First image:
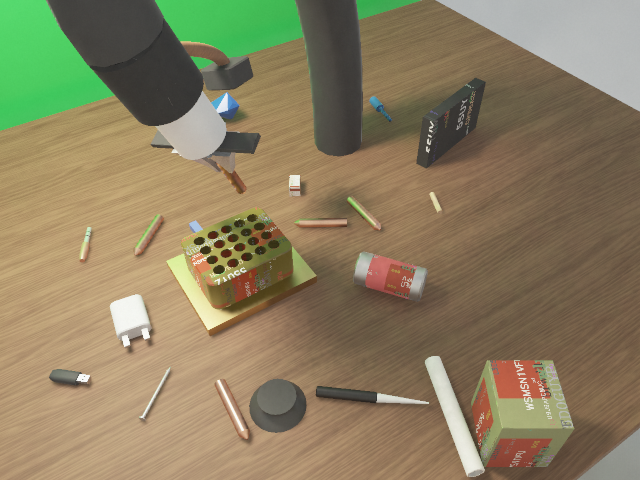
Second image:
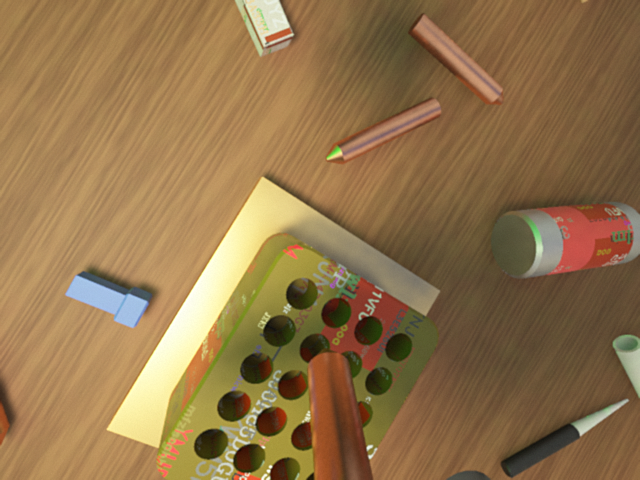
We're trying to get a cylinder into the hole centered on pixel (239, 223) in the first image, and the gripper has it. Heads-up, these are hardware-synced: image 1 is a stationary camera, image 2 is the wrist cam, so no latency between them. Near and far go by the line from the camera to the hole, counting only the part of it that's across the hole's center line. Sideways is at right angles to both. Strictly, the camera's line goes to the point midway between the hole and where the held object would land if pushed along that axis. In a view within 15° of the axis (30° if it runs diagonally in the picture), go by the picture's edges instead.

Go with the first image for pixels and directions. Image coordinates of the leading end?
(244, 193)
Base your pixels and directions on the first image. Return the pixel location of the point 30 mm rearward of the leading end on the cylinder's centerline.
(233, 177)
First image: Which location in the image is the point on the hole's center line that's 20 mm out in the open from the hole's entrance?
(237, 211)
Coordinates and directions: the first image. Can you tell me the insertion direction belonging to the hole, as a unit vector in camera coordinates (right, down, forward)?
[0.01, 0.69, 0.73]
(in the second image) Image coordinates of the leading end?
(326, 351)
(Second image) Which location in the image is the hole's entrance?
(279, 331)
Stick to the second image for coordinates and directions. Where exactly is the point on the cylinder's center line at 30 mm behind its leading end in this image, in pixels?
(338, 440)
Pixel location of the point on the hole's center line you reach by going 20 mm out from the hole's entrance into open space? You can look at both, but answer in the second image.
(288, 350)
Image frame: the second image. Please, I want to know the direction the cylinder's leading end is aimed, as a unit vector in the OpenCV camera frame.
[-0.09, -0.43, 0.90]
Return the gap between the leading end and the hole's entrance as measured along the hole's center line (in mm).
44.6 mm
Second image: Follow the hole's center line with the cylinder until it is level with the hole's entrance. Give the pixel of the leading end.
(295, 307)
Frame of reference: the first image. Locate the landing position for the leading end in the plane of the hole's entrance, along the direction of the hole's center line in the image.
(248, 220)
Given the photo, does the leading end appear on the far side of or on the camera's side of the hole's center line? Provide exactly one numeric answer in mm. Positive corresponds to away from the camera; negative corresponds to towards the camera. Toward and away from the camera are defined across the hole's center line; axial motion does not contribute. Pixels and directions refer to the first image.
3.5
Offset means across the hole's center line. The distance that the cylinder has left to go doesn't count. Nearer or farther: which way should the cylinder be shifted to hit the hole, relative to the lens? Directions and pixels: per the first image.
Nearer
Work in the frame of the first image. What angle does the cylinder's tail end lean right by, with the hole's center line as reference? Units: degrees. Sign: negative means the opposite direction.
-18.7
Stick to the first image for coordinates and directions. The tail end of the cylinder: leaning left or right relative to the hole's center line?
left
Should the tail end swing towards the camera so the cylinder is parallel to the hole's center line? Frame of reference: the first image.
no
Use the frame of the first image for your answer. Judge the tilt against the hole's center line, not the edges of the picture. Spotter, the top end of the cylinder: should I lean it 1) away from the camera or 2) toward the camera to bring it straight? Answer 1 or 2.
1
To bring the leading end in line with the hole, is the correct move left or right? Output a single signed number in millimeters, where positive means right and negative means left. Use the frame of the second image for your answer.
-10.4
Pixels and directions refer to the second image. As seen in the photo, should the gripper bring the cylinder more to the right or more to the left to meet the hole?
It should bring it more to the left.
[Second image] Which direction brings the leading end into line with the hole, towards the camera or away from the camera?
away
